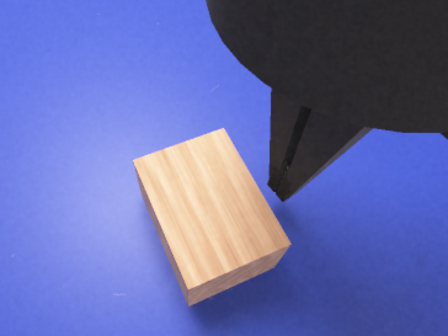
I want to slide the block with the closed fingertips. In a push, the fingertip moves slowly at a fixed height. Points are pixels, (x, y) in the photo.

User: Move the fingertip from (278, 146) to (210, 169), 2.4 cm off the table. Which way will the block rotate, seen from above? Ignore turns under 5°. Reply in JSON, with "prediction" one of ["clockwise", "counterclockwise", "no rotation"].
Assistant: {"prediction": "counterclockwise"}
